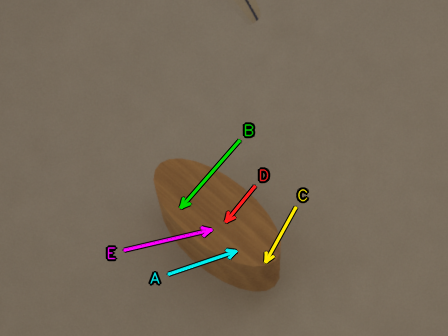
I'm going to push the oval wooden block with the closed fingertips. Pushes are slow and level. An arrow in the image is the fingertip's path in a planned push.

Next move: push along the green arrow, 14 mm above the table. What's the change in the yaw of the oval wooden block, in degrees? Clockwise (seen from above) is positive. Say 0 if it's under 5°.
-26
